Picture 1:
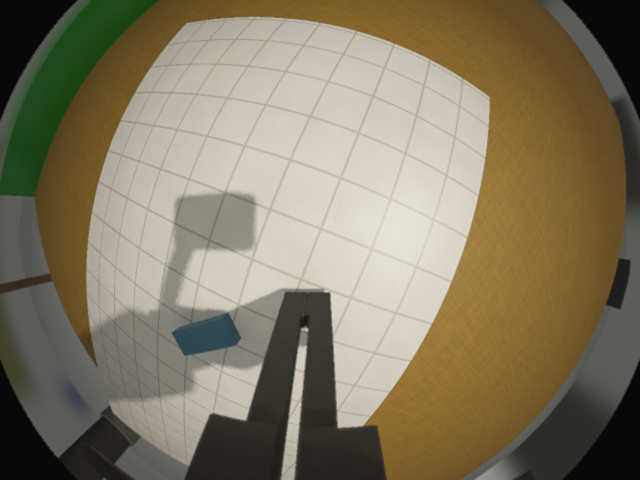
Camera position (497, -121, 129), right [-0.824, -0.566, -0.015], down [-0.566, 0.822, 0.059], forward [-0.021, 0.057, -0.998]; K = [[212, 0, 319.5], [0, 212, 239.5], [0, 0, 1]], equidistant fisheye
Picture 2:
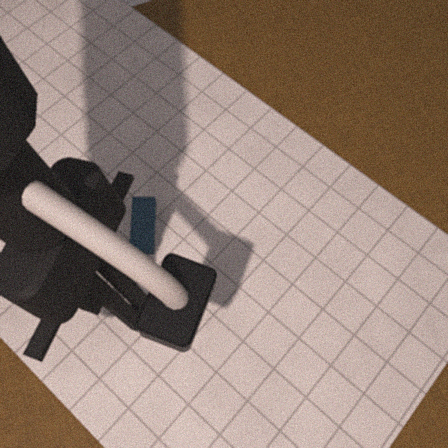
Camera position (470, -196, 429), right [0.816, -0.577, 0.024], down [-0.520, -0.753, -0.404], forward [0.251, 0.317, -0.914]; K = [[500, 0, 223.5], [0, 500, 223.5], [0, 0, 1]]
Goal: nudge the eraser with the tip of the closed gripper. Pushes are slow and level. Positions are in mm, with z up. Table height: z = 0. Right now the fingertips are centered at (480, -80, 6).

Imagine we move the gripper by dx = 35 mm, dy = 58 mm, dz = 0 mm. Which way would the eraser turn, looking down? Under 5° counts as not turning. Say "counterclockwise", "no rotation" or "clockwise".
no rotation

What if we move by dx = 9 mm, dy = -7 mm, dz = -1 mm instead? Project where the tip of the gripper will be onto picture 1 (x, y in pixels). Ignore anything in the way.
(302, 281)
